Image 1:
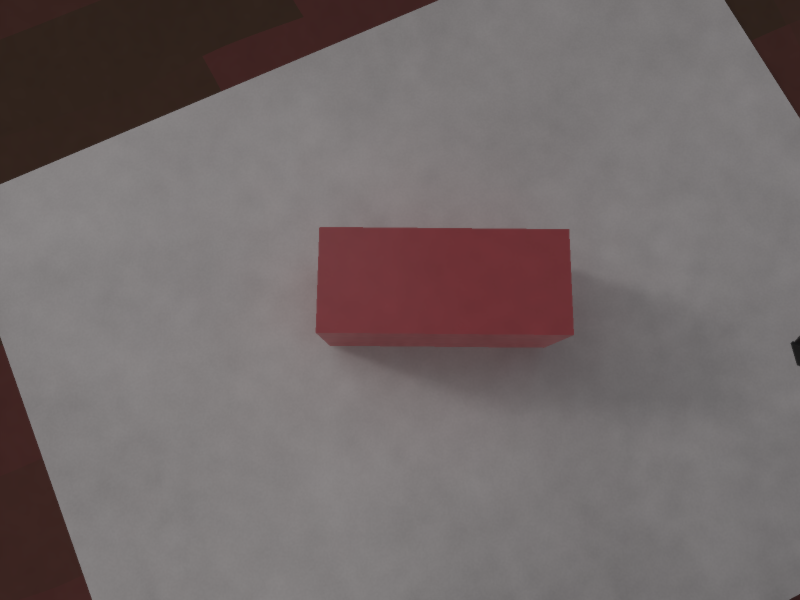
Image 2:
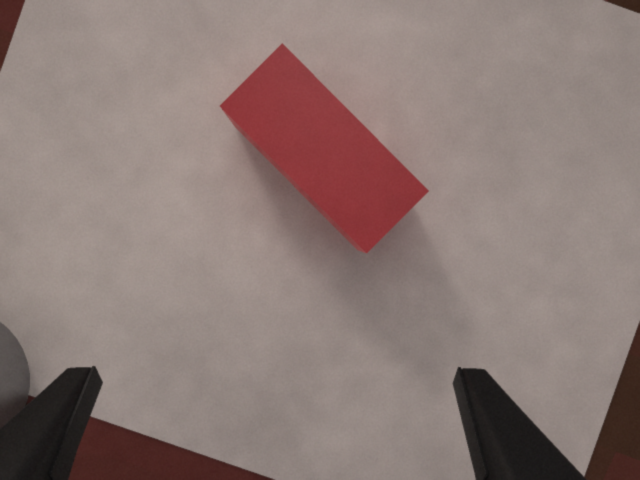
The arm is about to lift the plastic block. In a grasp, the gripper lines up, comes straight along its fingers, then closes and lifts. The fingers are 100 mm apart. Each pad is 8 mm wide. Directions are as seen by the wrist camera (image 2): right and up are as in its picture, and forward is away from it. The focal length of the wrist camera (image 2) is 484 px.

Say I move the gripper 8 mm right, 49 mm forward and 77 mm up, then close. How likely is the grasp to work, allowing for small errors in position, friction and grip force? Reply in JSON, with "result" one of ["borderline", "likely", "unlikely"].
{"result": "likely"}

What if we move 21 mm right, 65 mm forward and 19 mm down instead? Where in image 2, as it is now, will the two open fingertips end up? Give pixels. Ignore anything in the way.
(221, 377) and (461, 377)

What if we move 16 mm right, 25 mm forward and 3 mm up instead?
(181, 344) and (481, 345)
